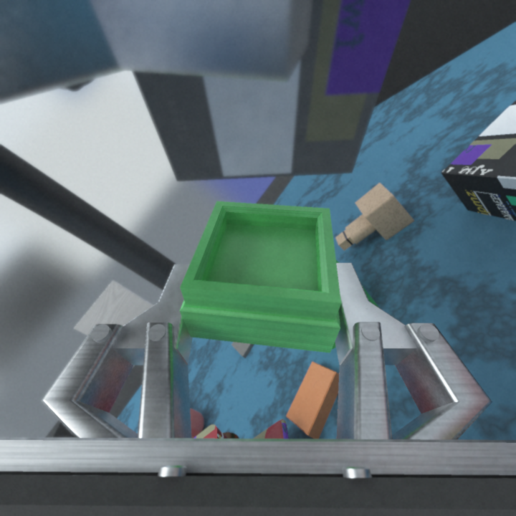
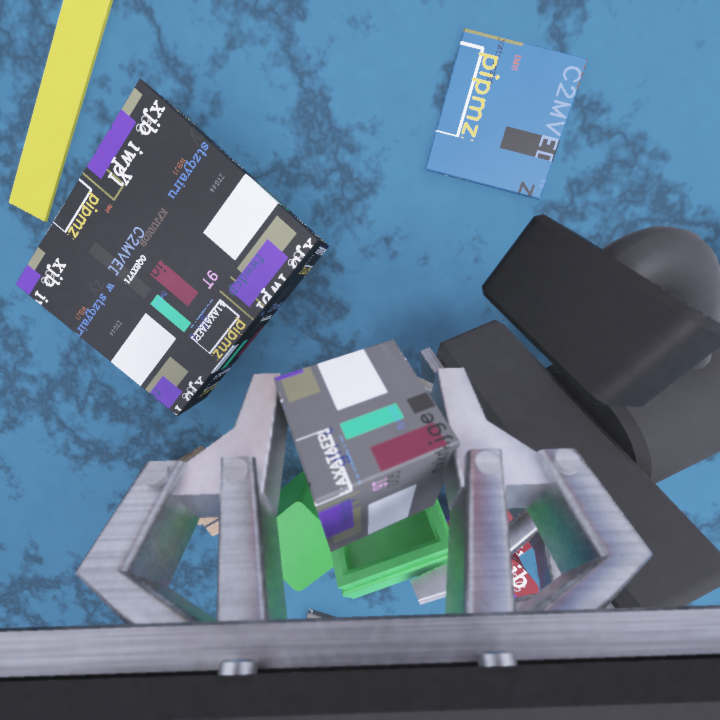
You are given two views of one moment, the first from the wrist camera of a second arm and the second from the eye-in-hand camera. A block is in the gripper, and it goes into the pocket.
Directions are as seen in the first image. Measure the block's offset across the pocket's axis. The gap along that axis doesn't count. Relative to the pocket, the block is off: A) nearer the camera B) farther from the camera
A
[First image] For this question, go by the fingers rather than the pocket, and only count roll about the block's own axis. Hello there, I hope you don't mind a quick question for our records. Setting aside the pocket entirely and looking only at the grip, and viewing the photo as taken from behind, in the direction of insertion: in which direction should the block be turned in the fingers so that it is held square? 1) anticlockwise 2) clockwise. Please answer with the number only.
2
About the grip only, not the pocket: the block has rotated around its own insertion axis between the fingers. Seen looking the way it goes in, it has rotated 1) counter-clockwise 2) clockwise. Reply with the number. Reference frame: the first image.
1
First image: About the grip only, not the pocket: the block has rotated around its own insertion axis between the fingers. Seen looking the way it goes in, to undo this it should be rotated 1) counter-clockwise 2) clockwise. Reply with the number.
2
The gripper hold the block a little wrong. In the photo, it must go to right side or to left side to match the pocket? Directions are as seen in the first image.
Right side
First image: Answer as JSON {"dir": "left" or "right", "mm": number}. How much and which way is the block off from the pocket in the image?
{"dir": "left", "mm": 2}
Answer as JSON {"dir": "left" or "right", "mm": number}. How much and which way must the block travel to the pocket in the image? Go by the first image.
{"dir": "right", "mm": 2}
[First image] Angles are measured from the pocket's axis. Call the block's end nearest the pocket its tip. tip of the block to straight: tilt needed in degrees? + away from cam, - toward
-14.9°
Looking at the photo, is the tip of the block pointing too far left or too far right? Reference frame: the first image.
It's pointing too far right.
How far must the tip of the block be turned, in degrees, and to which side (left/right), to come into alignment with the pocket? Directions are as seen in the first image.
1.9 degrees, left
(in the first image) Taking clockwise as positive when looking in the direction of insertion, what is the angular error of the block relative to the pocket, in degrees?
-7.8°
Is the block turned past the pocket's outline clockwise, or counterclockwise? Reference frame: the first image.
counterclockwise
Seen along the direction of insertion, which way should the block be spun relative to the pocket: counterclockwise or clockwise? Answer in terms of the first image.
It should be spun clockwise.
